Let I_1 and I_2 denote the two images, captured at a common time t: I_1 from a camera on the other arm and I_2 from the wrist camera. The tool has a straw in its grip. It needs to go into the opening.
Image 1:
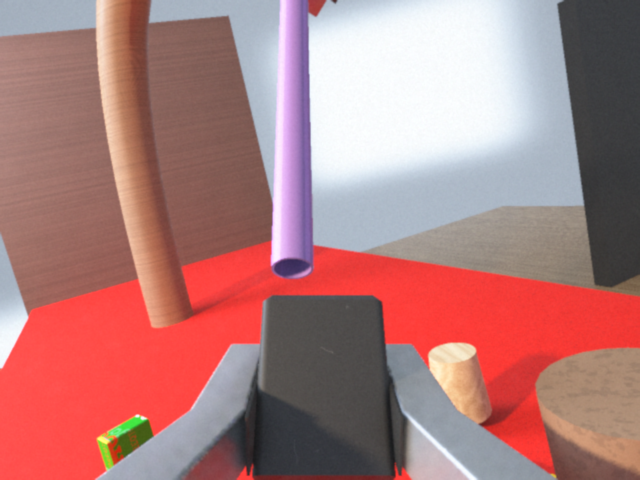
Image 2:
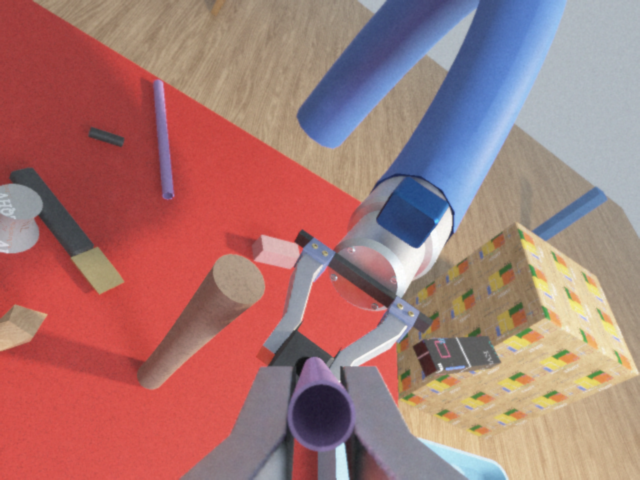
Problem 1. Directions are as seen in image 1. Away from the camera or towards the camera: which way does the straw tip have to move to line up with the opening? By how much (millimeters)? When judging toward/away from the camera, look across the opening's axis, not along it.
2 mm away

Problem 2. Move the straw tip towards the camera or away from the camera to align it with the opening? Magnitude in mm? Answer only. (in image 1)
2 mm away

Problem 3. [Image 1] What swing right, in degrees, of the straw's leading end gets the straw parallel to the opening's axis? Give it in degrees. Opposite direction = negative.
-1

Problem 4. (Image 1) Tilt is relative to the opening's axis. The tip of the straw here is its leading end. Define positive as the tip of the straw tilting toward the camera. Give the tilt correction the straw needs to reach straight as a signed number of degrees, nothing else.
-2

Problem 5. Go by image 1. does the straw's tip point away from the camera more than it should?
no
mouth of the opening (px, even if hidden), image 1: [308, 314]
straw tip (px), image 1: [292, 268]
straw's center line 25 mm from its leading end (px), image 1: [293, 186]
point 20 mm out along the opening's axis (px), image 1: [308, 239]
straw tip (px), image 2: [314, 368]
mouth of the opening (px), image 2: [305, 367]
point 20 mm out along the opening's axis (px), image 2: [305, 367]
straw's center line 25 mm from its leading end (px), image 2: [315, 370]
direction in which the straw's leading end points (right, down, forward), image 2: [-0.01, 0.21, 0.98]
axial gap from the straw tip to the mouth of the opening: 11 mm
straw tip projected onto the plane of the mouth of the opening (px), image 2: [314, 368]
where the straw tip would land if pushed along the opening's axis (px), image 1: [291, 310]
